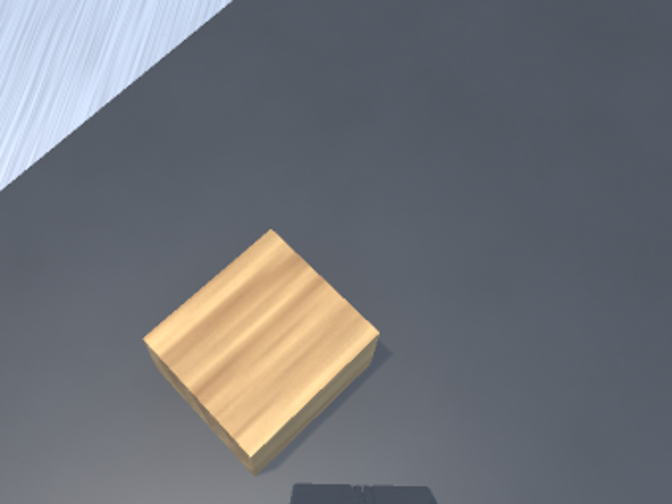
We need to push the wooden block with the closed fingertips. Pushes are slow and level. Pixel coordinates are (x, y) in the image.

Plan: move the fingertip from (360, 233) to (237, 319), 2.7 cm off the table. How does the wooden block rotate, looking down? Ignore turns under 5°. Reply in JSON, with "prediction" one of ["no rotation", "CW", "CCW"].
{"prediction": "CCW"}
